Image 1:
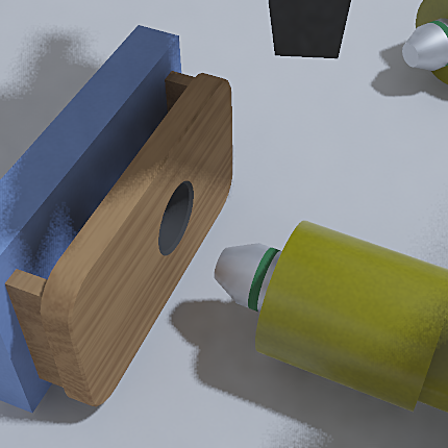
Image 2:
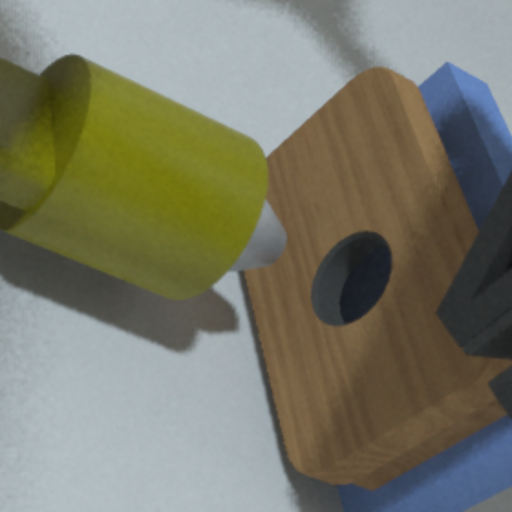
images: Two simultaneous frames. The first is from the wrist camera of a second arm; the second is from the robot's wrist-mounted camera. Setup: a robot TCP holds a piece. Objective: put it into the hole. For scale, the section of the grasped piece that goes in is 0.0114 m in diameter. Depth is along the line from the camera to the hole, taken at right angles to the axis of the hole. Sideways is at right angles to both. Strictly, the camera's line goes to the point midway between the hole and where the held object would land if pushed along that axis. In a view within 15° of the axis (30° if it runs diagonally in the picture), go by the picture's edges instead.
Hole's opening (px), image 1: [176, 218]
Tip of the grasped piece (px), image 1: [221, 263]
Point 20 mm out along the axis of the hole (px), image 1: [279, 251]
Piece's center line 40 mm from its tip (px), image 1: [438, 342]
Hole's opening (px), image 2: [350, 278]
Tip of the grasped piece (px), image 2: [270, 246]
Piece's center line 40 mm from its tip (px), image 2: [32, 141]
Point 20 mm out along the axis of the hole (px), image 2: [240, 229]
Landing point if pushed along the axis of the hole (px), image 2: [326, 271]
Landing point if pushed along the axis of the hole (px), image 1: [168, 245]

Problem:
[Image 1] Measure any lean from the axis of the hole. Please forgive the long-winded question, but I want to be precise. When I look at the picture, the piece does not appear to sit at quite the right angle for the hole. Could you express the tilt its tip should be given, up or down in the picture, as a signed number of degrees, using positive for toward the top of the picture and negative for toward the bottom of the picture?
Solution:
-2°

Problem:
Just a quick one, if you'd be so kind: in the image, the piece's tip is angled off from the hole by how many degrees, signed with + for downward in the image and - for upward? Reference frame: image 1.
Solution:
-2°

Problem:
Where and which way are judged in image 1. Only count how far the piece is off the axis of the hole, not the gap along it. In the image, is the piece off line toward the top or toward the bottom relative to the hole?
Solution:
Toward the bottom
